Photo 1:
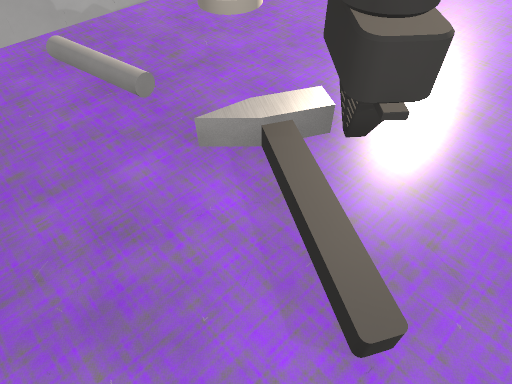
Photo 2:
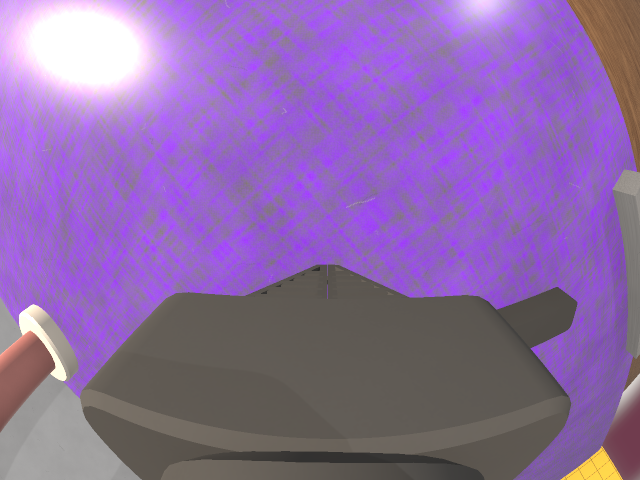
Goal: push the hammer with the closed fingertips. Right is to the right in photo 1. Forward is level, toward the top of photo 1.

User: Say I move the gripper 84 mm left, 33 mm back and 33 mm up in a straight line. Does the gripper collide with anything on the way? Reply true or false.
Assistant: true
